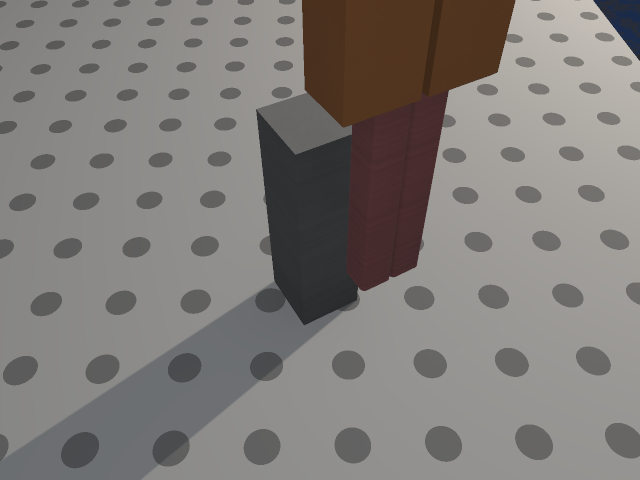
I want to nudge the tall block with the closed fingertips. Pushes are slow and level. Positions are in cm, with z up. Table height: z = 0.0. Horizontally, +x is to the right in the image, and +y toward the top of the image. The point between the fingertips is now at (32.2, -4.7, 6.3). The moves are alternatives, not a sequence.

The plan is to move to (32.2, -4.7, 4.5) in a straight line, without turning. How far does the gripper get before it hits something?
All the way

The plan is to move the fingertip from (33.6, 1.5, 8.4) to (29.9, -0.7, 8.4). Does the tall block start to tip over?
Yes
